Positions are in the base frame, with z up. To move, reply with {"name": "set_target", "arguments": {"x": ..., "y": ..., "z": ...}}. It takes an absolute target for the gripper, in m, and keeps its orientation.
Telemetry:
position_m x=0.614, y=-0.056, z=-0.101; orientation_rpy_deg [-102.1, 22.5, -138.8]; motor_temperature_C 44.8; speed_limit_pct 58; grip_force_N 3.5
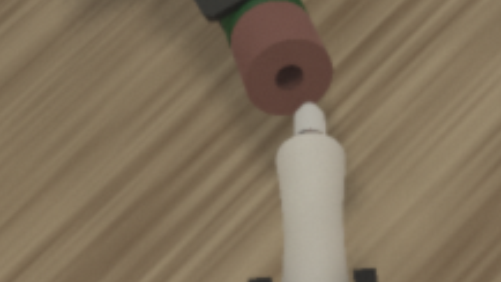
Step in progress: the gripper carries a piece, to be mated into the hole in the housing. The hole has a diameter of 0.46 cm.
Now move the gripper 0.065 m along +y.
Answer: {"name": "set_target", "arguments": {"x": 0.614, "y": 0.009, "z": -0.101}}
